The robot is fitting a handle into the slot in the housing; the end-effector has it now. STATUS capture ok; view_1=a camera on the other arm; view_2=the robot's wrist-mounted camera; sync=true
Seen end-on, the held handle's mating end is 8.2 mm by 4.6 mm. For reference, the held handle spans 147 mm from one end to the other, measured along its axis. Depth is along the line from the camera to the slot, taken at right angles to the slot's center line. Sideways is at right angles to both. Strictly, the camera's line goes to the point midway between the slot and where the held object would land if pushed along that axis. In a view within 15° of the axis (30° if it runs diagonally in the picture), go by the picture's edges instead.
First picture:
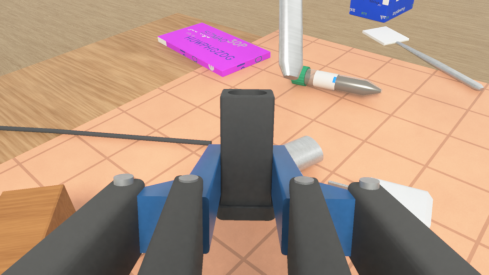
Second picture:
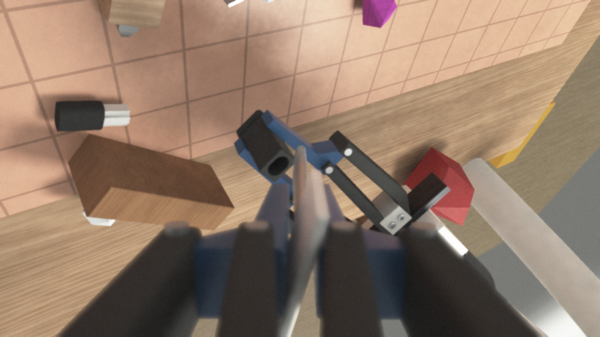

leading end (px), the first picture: (290, 77)
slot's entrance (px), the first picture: (247, 92)
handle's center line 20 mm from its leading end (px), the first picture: (290, 19)
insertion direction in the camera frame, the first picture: [-0.01, 0.95, 0.31]
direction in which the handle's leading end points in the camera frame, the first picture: [-0.03, 0.97, -0.23]
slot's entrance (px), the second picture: (278, 166)
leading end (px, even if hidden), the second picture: (299, 152)
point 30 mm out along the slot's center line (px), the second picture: (299, 201)
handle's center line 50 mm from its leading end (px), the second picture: (299, 174)
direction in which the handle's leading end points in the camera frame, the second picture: [0.00, -0.21, 0.98]
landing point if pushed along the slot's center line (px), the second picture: (296, 147)
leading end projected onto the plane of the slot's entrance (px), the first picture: (290, 92)
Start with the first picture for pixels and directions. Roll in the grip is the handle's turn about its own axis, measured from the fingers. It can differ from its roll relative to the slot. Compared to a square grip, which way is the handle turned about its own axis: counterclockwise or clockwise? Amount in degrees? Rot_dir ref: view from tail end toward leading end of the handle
clockwise, 17°
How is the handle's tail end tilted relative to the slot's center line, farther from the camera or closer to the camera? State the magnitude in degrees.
farther, 31°
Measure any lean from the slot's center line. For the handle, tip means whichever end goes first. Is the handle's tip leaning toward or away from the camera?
It's leaning toward the camera.
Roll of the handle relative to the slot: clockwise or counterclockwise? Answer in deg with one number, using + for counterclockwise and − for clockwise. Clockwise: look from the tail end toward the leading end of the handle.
28
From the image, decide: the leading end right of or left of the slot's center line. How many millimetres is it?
right, 13.4 mm
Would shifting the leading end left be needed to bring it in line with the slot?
yes
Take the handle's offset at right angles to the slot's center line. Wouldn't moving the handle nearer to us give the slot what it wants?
Yes
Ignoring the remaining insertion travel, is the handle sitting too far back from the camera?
Yes.
